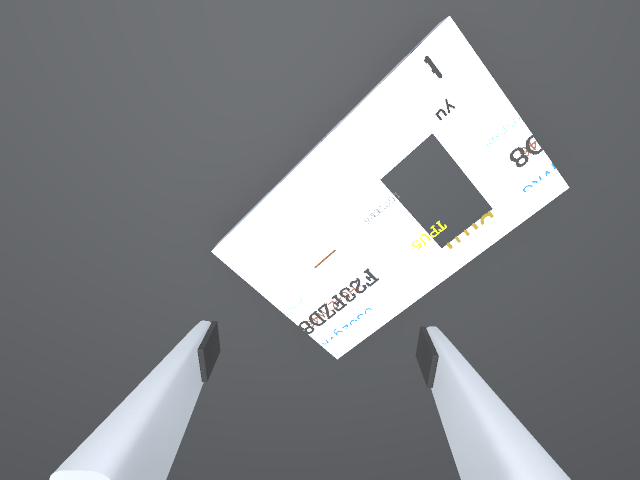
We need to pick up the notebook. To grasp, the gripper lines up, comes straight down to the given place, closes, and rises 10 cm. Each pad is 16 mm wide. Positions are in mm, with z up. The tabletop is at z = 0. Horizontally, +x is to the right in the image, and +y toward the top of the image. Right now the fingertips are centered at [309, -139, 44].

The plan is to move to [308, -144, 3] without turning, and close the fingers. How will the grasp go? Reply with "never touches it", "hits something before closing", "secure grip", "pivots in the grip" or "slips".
hits something before closing

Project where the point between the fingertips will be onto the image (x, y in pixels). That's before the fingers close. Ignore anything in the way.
[318, 297]
